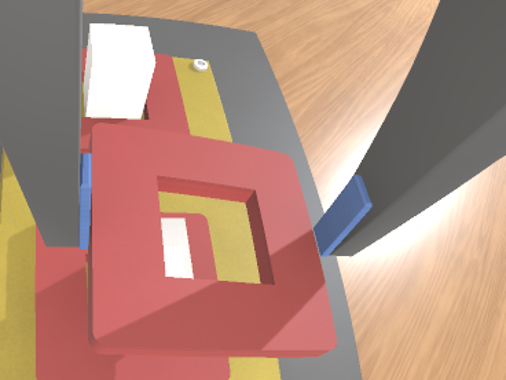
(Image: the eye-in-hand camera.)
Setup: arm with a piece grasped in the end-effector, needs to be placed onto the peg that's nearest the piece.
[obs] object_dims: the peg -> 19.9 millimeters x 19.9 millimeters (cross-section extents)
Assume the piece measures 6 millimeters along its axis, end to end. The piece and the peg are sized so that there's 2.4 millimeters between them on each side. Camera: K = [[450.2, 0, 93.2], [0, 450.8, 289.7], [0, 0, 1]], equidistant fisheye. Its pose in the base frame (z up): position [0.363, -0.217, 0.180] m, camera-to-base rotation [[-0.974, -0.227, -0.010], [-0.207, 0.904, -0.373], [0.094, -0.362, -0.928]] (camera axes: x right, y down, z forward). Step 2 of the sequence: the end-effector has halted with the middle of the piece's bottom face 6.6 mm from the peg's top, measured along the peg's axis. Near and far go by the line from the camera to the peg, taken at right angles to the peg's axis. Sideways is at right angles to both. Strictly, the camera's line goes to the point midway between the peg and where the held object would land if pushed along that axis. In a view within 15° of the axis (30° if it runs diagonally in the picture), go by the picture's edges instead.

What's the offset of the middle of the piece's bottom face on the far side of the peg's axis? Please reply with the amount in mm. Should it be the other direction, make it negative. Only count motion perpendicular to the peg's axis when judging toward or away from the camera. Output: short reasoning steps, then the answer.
Bottom at [206, 241], peg at [149, 254]
Gap along the axis ≈ 6.6 mm
Pushed straight on, it lands at [197, 254]
Its miss has a component of 25.1 px farther from the camera
Scale that way ≈ 3.7 px/mm
Offset = 25.1 / 3.7 = 6.8 mm
Answer: 6.8
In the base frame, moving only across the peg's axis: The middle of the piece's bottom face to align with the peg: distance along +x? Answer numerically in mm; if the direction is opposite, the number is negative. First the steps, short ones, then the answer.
Move right ≈ -9.6 mm, along [-0.95, 0.33, 0.00]
Move farther from the camera ≈ -6.8 mm, along [-0.33, -0.95, 0.00]
x: -9.6 × -0.95 + -6.8 × -0.33 = 11.4 mm
Answer: 11.4
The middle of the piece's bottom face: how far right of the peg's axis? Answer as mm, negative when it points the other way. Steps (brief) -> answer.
Bottom at [206, 241], peg at [149, 254]
Gap along the axis ≈ 6.6 mm
Pushed straight on, it lands at [197, 254]
Its miss has a component of 41.3 px right
Scale that way ≈ 4.28 px/mm
Offset = 41.3 / 4.28 = 9.6 mm
Answer: 9.6
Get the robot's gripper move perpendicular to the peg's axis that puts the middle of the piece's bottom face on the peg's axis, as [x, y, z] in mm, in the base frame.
[11.3, 3.3, 0.0]
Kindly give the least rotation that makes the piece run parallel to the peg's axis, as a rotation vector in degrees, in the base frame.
[-3, 3, 0]
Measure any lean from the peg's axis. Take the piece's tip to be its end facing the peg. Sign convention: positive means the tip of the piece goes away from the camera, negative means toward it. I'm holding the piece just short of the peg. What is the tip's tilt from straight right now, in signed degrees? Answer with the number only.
-4
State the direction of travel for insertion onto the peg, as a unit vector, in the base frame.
[0.00, 0.00, -1.00]
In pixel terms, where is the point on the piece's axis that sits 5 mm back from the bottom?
[214, 229]
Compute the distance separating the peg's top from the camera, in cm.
10.4 cm
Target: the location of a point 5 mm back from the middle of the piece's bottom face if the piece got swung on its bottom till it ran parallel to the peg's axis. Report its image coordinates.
[213, 230]
